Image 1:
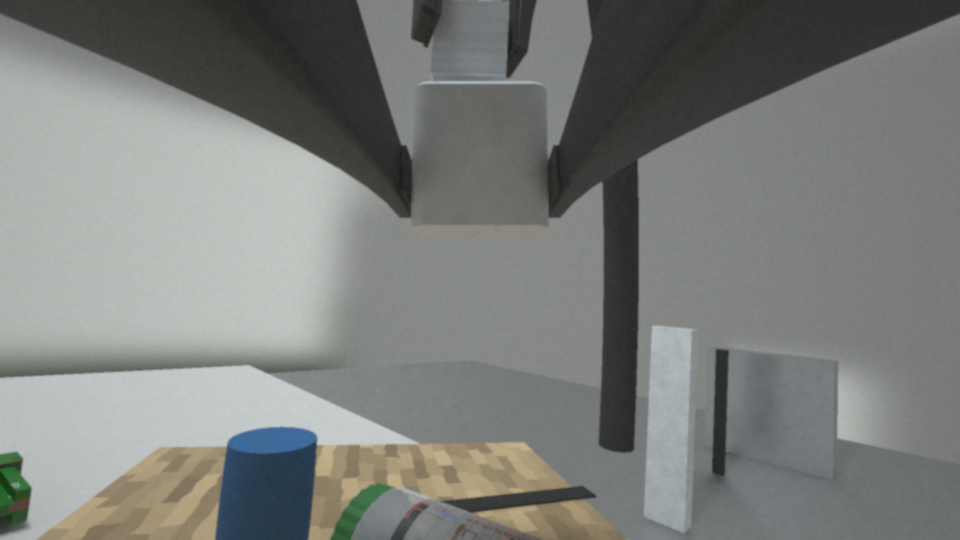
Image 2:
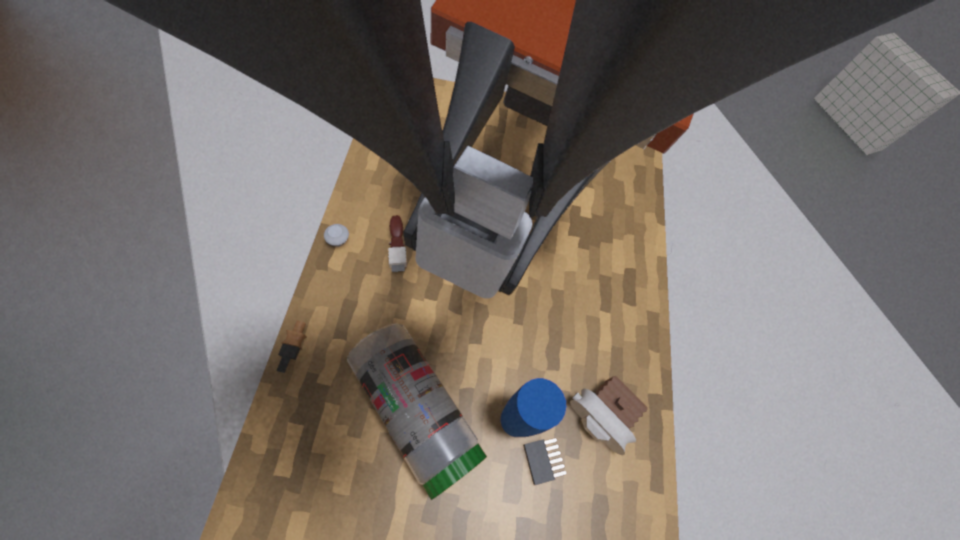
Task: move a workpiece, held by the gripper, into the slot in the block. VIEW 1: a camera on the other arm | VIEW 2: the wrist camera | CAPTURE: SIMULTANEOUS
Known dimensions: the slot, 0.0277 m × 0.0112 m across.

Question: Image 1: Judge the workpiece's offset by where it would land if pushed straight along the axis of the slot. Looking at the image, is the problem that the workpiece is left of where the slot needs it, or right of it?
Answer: It's left of it.
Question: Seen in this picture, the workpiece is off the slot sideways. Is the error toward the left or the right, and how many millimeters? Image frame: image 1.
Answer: Toward the left, 6.2 mm
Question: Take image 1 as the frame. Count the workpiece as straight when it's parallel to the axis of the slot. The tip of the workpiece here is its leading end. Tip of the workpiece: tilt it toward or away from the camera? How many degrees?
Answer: Away, 2°
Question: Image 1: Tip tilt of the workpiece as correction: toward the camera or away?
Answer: As correction, the tip should be tilted 2° away from the camera.
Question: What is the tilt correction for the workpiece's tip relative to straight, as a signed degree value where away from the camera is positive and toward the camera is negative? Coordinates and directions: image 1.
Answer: +2°
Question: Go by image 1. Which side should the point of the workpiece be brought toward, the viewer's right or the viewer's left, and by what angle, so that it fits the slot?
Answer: The viewer's right, 3°
